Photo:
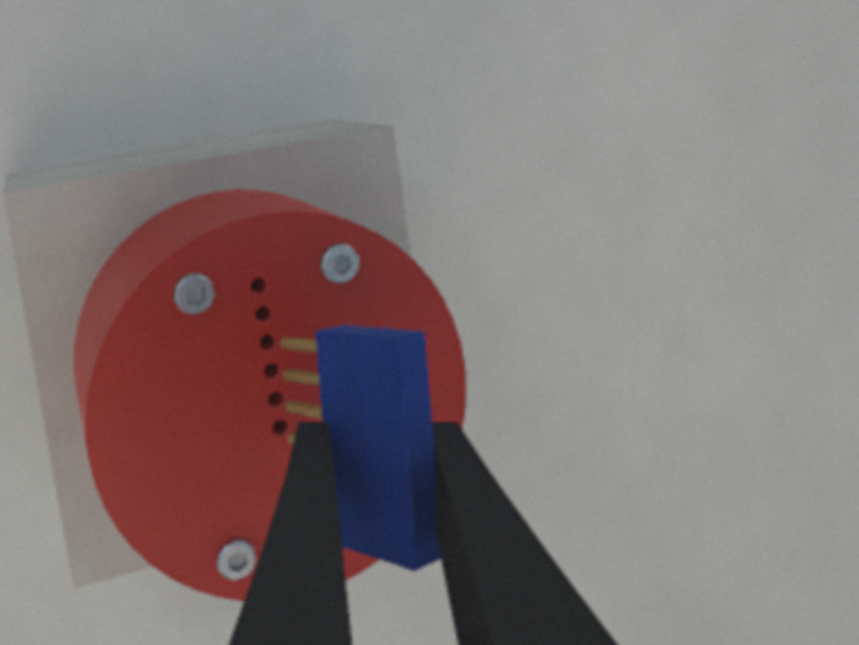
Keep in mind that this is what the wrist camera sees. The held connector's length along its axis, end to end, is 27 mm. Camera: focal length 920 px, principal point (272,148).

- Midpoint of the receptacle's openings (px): (269,357)
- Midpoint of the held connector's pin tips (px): (291,422)
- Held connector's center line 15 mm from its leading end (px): (357,436)
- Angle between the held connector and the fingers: 47°
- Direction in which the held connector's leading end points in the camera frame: [-0.65, 0.09, 0.76]
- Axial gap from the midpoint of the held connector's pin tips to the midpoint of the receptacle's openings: 11.2 mm
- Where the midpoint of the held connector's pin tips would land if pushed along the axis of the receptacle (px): (272,399)
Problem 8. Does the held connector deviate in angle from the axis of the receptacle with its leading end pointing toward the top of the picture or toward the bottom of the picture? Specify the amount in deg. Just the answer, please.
Down, 8°
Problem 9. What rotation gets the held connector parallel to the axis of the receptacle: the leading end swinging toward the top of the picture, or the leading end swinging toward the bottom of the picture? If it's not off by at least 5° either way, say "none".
Up
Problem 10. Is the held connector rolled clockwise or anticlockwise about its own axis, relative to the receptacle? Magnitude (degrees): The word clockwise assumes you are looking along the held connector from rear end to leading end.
Clockwise, 8°
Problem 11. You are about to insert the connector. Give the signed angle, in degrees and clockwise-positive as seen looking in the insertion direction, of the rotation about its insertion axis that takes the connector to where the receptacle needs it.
-8°
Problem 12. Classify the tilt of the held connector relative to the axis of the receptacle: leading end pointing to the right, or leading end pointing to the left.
Left
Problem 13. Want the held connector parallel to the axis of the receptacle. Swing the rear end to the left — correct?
Yes
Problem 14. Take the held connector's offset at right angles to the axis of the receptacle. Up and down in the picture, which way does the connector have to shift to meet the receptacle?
Up
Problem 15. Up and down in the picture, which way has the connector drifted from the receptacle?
Down
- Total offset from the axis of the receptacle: 7.5 mm
